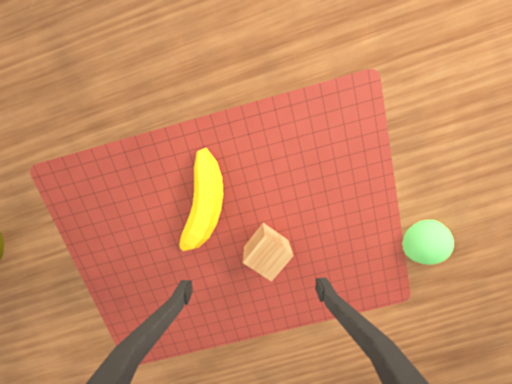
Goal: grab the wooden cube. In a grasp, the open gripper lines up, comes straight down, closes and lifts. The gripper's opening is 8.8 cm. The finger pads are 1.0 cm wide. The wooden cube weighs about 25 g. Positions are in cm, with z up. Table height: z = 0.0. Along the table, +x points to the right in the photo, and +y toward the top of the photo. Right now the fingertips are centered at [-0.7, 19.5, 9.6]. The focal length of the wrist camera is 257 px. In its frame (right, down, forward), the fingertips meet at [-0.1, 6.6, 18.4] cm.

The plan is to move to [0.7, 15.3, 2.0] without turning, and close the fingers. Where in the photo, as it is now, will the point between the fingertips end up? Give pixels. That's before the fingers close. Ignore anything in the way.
[267, 276]

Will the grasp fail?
Yes.

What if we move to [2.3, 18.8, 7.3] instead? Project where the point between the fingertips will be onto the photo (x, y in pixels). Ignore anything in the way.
[291, 274]

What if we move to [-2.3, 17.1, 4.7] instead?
[236, 275]

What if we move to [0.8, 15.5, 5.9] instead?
[271, 298]

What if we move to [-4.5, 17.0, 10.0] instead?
[201, 318]

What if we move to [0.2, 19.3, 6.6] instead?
[264, 264]

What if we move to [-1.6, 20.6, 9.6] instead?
[241, 270]

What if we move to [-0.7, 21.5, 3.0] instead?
[253, 223]

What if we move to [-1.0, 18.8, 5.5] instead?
[250, 263]
